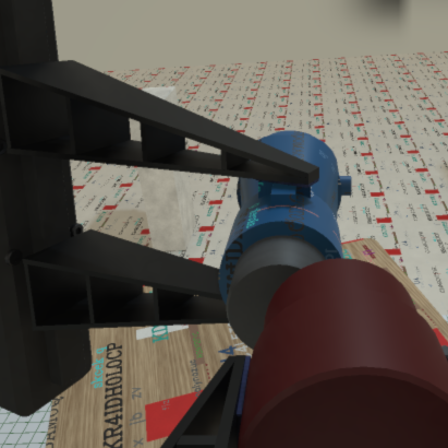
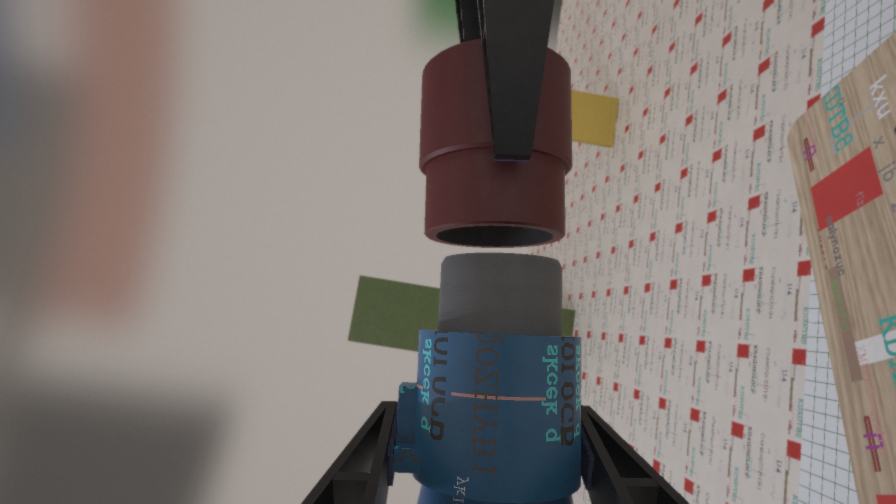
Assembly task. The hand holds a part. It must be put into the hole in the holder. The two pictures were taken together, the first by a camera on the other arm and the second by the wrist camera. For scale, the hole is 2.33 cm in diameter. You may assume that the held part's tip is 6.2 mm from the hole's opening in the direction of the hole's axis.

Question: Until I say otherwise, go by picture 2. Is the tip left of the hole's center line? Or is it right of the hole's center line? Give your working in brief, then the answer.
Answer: Tip at [501, 260], hole at [494, 237]
Gap along the axis ≈ 6.2 mm
Pushed straight in, it lands at [501, 226]
Its miss has a component of 7.4 px right
Scale that way ≈ 5.33 px/mm
Offset = 7.4 / 5.33 = 1.4 mm
So: right
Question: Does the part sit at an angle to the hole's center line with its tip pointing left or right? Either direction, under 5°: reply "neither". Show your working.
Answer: Tip at [501, 260]
30 mm back along its center line: [496, 439]
If it were straight, that would be at [499, 440]
The difference has a component of 3.7 px left
At about 6.05 px/mm, that's 3.7 / 6.05 = 0.6 mm
Its rear end leans asin(0.6 / 30) = 1° that way, so its tip points right
So: neither
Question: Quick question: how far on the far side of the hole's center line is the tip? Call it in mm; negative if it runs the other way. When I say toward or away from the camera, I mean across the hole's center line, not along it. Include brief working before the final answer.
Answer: Picture 2: tip at [501, 260], hole at [494, 237]
Picture 1: tip at [279, 311], hole at [340, 328]
Let g be the gap along the axis, d the offset away from picture 2's camera, and s the offset to the right in picture 2
s ≈ 1.4 mm
In picture 2 it looks 4.1 mm out along the axis: 0.98 g + 0.18 d = 4.1
In picture 1 it looks -11.2 mm across the axis (right is positive): 0.97 d - 0.23 s = -11.2
Solving: g = 6.2 mm, d = -11.2 mm
So: -11.2
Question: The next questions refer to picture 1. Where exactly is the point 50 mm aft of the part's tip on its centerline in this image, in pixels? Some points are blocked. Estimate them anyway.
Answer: [287, 216]
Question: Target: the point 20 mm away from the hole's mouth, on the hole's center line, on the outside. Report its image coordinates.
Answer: [334, 277]
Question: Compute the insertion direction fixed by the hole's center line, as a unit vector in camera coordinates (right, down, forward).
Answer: [0.00, 0.26, -0.96]
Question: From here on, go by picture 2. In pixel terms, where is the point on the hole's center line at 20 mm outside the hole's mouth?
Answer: [493, 339]
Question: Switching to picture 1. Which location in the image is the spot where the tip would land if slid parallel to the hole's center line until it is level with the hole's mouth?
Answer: [278, 329]
